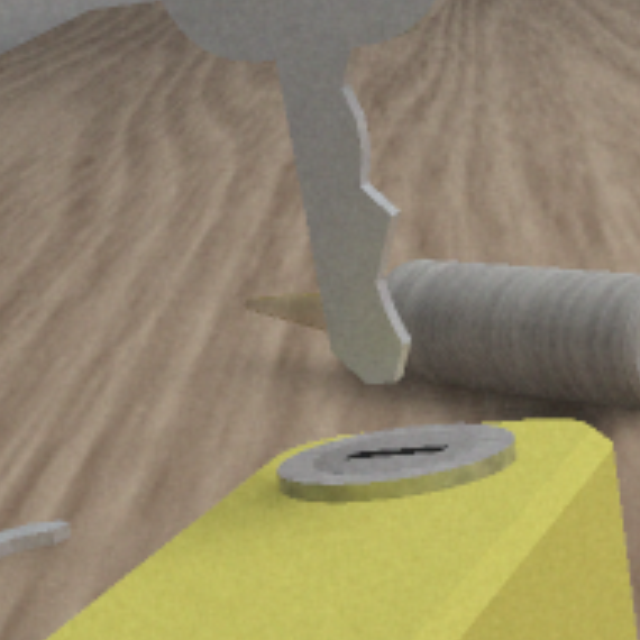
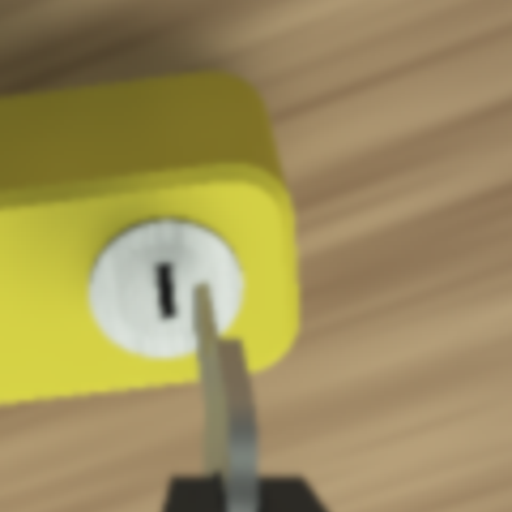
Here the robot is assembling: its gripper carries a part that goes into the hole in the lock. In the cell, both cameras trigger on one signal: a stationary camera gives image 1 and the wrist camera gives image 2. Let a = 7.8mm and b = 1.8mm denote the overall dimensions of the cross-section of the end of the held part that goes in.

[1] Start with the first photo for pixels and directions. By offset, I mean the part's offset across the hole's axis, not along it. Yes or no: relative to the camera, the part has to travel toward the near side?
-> Yes
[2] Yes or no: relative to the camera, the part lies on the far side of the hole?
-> Yes
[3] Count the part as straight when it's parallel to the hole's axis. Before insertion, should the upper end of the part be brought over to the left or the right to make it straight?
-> right
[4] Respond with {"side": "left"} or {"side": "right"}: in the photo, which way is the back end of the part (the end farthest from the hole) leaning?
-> {"side": "left"}
